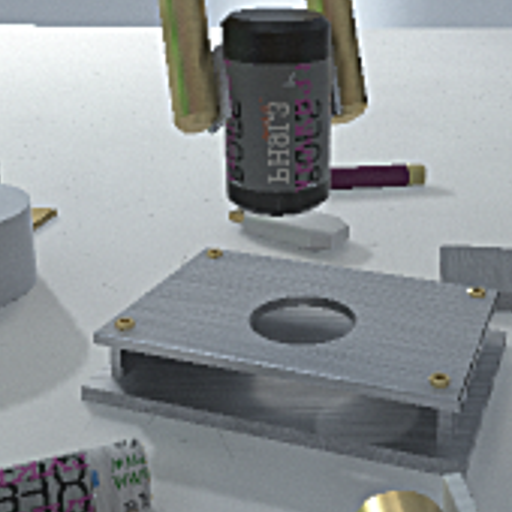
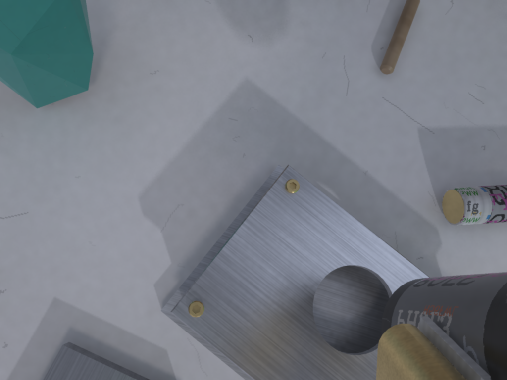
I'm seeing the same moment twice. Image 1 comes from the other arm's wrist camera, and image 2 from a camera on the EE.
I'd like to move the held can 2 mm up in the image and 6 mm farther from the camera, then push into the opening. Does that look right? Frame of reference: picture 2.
No. That move goes the wrong way. Swing the held can's rear end 2° down in the image, pivoting on its leading end. Move the held can 2 mm up in the image and 6 mm closer to the camera. Then slide it straight in.
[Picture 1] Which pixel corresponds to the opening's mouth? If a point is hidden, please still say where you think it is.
[302, 319]
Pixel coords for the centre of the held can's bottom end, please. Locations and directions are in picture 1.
[278, 200]
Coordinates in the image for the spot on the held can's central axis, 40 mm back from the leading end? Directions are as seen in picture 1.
[276, 37]
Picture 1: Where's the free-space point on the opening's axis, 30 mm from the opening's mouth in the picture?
[303, 208]
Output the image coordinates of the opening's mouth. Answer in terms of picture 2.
[354, 309]
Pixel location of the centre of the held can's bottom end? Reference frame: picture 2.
[426, 331]
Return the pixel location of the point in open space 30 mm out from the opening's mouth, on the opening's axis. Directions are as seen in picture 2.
[401, 317]
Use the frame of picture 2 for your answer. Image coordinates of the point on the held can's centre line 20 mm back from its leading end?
[483, 340]
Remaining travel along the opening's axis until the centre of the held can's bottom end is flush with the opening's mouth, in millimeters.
32 mm
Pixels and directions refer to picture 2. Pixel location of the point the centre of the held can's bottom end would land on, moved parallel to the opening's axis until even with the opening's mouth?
[371, 319]
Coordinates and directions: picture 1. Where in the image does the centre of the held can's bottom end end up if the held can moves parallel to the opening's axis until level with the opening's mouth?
[278, 316]
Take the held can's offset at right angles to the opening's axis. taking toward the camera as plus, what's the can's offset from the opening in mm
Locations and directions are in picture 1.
-2 mm
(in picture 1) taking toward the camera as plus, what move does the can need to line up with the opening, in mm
+2 mm
